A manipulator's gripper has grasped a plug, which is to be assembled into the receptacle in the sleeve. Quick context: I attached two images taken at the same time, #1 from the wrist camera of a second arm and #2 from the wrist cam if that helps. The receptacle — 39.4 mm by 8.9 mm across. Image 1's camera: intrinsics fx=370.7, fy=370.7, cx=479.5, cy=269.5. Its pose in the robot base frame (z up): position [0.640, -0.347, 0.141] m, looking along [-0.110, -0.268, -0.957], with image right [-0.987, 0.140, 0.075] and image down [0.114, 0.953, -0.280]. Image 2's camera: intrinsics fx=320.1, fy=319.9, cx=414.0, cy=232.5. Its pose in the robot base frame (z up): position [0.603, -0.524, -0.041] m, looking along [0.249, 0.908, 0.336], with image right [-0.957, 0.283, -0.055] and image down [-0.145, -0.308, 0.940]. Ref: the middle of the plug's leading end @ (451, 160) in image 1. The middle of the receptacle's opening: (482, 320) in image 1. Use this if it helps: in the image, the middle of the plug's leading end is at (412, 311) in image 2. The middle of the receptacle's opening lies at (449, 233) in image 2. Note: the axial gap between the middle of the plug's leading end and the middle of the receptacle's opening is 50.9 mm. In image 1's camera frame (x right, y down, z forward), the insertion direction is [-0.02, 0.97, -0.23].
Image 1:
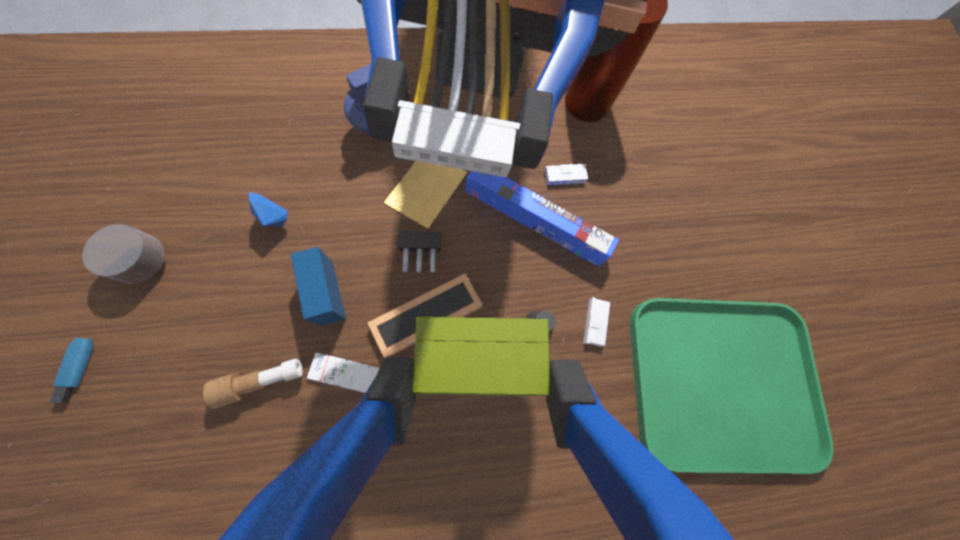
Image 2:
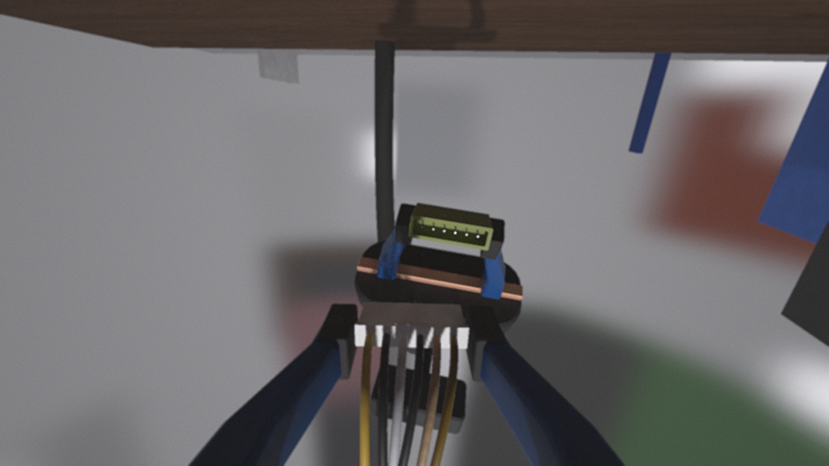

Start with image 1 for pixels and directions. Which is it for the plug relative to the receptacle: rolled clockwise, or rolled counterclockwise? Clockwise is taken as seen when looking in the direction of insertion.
counterclockwise

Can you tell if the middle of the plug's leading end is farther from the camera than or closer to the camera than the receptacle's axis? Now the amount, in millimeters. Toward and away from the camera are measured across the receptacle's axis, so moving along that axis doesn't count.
15.7 mm closer

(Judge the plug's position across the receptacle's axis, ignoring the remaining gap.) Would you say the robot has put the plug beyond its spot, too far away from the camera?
No

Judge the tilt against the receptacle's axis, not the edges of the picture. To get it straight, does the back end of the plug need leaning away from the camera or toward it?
Toward the camera
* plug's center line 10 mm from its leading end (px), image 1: (456, 135)
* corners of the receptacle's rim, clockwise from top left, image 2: (414, 219), (488, 231), (485, 246), (412, 234)
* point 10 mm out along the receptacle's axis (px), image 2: (449, 240)
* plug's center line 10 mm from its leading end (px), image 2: (411, 327)
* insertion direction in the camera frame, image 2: [0.14, -0.37, 0.92]
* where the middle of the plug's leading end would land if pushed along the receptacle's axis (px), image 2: (425, 256)
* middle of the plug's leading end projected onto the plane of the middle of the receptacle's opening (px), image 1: (446, 313)

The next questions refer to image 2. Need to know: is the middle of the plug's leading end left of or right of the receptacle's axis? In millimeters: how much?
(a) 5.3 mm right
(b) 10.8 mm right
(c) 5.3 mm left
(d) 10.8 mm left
d

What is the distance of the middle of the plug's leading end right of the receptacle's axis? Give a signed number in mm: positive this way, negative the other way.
-10.8

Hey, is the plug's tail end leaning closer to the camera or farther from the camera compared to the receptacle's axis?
closer

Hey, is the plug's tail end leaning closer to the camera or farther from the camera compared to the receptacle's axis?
closer
